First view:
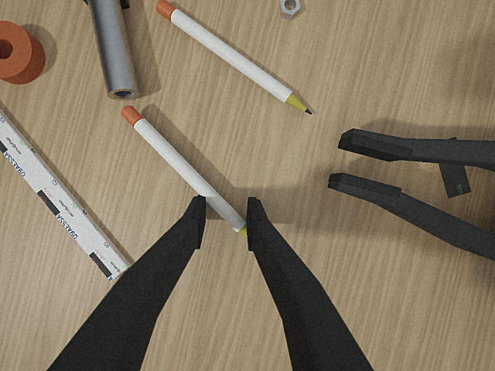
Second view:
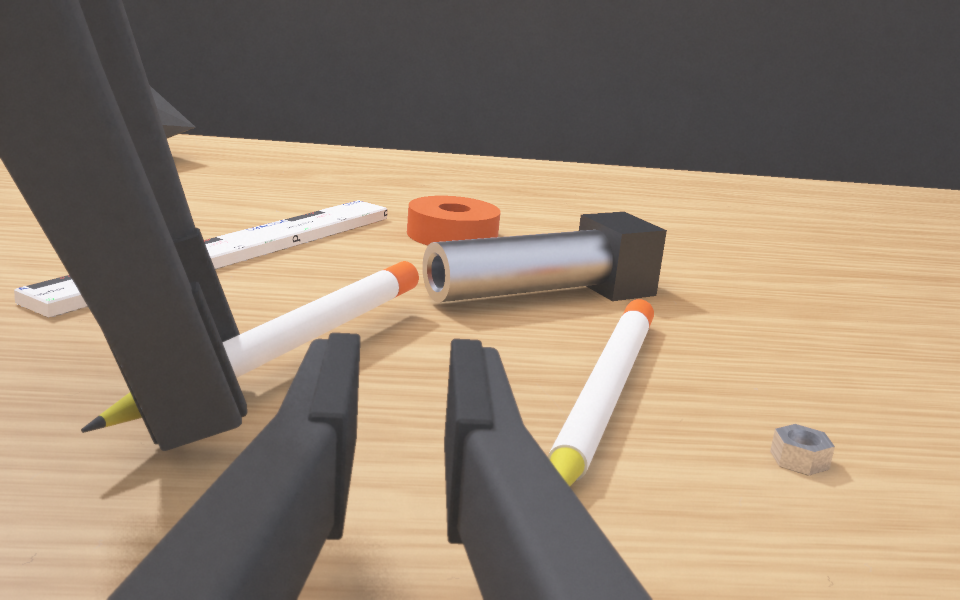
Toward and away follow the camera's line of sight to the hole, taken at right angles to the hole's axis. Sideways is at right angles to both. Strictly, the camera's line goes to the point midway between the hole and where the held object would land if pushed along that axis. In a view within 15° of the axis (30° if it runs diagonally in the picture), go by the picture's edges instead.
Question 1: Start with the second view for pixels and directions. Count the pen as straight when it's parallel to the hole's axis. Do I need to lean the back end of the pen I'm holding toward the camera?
No.
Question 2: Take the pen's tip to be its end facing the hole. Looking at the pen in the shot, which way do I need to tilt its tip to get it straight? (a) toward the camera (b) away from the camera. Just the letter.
a
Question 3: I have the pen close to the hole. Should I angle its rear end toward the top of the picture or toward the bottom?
Top
